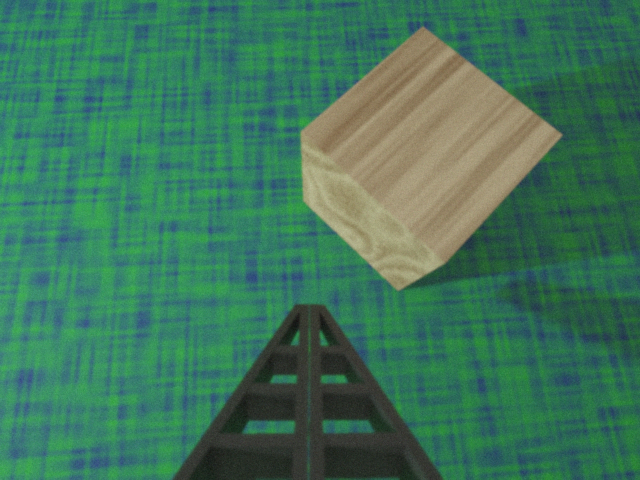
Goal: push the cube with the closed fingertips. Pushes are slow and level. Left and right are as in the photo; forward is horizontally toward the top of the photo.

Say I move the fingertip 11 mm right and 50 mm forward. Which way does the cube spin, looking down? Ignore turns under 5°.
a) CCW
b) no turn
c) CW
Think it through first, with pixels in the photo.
The push goes from (309, 312) to (342, 163).
In the photo, it goes mostly up.
The center of mass is at (408, 174). Projected to the push's height, it's at (420, 154).
The push's line passes left of the center of mass.
Pushing up, left of the center of mass, turns it clockwise.
Answer: c

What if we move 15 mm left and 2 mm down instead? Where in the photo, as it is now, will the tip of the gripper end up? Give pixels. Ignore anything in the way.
(260, 312)

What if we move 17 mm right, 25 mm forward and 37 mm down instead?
(351, 259)

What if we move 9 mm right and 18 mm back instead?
(341, 375)
